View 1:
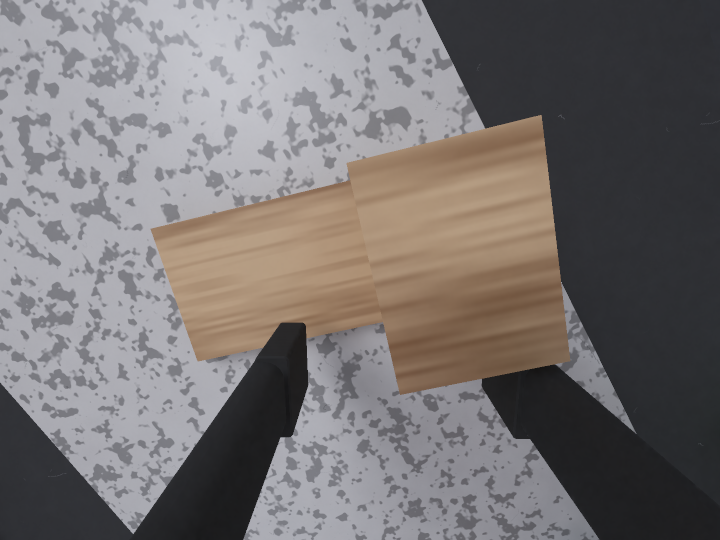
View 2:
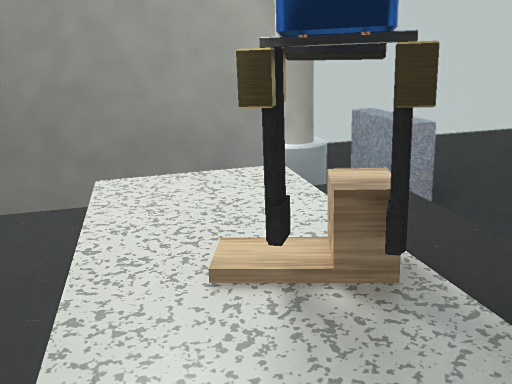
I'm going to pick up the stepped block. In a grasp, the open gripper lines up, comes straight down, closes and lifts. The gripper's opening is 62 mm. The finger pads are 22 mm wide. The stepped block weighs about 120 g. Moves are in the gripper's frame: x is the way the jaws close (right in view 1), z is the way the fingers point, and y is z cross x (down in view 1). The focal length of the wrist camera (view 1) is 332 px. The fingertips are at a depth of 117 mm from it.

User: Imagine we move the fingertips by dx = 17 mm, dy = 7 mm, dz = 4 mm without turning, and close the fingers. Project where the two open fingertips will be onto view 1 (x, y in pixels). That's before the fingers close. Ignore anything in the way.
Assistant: [356, 367] and [525, 368]

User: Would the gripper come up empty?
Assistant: Yes
